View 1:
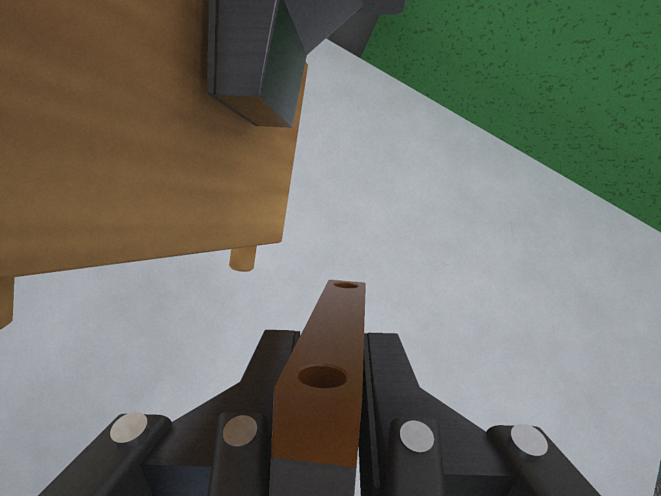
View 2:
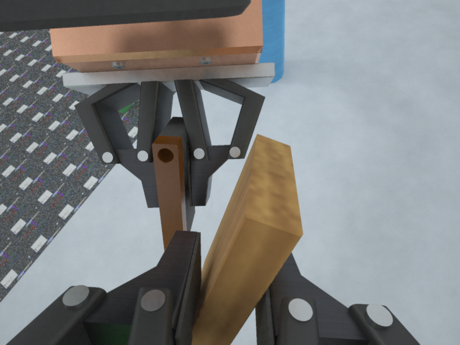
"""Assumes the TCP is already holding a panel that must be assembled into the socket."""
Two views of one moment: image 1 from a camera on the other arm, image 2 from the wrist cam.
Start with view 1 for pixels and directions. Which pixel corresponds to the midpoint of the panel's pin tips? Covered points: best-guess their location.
(156, 287)
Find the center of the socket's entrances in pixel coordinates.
(338, 314)
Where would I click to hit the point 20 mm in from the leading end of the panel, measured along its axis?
(169, 166)
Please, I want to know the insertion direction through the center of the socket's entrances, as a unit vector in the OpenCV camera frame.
[-0.06, 0.99, 0.13]
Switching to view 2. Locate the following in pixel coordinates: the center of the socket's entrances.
(170, 206)
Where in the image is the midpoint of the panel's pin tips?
(242, 201)
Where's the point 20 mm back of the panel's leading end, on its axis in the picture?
(236, 237)
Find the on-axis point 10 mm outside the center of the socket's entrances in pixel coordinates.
(164, 222)
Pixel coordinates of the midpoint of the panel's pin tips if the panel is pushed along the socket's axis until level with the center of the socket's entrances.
(242, 195)
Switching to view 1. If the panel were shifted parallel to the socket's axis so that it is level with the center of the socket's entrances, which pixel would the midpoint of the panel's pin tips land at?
(156, 312)
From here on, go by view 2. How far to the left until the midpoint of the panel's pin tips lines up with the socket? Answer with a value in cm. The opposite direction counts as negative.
2.82
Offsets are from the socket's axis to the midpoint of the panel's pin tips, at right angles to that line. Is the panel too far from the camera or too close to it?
Too close to the camera, by 12.9 mm.
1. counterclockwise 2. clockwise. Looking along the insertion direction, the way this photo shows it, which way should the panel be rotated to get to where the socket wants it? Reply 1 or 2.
1
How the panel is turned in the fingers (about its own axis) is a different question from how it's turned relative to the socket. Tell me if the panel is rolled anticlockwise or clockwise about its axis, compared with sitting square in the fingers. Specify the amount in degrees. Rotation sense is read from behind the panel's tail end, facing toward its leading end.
16 degrees clockwise
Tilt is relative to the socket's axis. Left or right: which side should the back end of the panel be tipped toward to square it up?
Right
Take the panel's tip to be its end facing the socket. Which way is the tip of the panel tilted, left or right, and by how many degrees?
Right, 6 degrees
